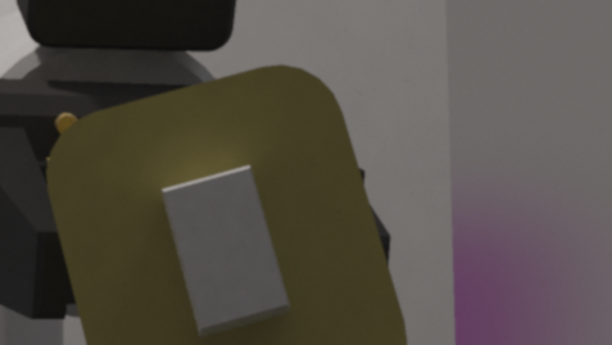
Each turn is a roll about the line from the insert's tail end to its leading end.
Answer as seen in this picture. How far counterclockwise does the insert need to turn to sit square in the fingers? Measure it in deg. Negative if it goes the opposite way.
-14
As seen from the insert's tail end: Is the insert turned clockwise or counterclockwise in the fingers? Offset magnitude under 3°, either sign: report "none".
clockwise
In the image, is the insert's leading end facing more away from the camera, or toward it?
toward
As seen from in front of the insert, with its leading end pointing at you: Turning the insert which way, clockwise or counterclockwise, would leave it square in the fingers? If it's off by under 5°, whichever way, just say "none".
clockwise
